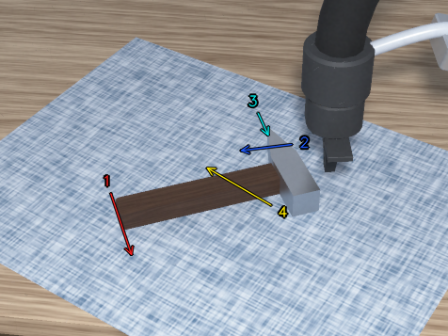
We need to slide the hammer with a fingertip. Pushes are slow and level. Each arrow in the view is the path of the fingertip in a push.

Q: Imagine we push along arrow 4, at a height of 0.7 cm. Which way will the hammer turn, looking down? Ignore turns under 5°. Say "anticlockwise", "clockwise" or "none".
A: clockwise
